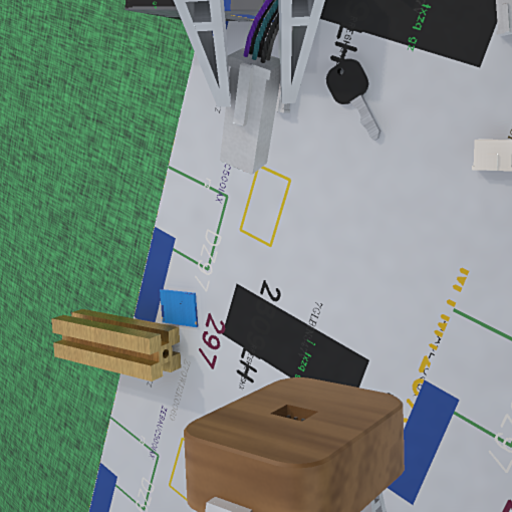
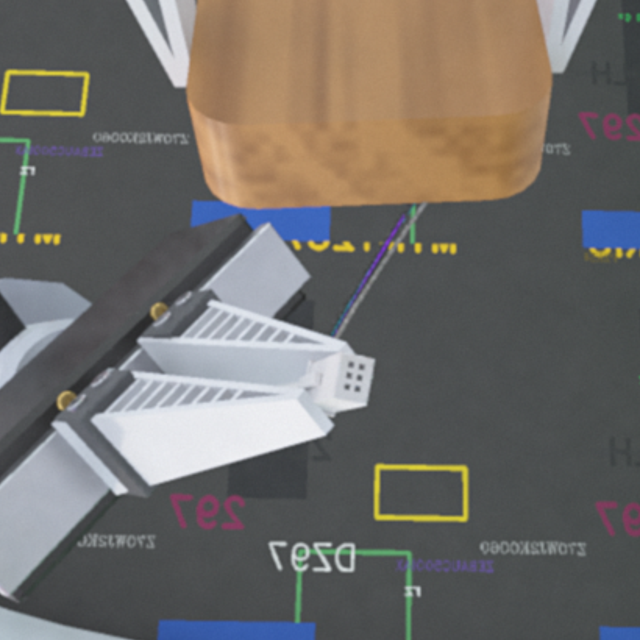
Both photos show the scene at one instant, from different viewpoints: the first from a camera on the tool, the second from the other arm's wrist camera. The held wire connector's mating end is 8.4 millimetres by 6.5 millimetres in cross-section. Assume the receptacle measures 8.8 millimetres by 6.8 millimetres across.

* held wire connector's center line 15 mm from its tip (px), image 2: [332, 384]
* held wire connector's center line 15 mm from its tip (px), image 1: [251, 101]
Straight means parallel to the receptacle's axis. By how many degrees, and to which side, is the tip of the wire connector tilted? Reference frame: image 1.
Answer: 10° to the left
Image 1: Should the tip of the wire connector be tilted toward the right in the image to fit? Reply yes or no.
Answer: yes
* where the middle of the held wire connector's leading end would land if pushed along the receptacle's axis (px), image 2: [337, 159]
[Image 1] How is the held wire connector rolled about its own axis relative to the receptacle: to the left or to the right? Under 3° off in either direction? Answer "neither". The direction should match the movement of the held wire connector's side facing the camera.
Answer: right
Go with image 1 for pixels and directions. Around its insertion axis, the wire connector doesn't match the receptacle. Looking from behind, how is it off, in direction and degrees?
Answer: Counter-clockwise by 9°
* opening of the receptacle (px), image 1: [294, 412]
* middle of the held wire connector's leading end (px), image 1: [243, 163]
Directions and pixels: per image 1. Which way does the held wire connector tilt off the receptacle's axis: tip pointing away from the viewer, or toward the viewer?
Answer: away
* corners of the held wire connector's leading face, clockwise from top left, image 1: [219, 161], [234, 151], [266, 164], [252, 175]
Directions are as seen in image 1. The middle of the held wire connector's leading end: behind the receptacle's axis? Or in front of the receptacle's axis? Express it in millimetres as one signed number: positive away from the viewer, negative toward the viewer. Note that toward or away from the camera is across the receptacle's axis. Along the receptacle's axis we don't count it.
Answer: 0.9
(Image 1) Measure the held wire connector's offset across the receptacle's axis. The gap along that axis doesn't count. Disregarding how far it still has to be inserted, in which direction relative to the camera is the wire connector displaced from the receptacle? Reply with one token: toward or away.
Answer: away
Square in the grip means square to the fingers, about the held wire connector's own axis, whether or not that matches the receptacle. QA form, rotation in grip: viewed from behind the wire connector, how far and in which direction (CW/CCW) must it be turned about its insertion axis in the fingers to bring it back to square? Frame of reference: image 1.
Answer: 32° CCW
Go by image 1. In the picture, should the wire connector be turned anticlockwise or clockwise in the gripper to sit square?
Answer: anticlockwise
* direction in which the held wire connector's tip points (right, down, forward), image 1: [-0.14, 0.81, 0.57]
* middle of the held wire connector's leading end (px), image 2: [354, 378]
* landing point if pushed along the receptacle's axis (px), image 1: [253, 412]
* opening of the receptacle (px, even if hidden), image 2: [371, 117]
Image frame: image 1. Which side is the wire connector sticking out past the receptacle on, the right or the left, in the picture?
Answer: left
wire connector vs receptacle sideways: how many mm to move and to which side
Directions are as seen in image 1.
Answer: 9.4 mm, right
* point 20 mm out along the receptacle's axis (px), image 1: [291, 326]
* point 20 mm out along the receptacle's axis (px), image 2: [374, 208]
